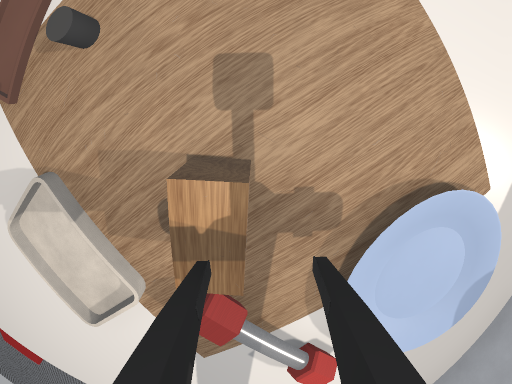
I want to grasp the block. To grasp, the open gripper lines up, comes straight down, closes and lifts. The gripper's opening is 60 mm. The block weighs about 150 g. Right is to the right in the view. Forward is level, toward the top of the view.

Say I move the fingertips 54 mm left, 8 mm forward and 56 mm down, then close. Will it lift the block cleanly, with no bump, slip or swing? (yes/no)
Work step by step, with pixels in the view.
Open fingertips: [155, 215] and [228, 214]
Their height above the table: 22 mm
Way in: a finger hits the block at [221, 235].
Answer: no

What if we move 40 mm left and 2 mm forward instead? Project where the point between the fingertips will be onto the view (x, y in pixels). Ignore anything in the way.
[193, 262]

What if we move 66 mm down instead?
[259, 219]

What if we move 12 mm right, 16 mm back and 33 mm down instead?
[277, 257]

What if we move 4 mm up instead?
[261, 270]

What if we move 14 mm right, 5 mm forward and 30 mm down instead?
[281, 235]

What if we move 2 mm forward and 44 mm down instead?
[260, 229]
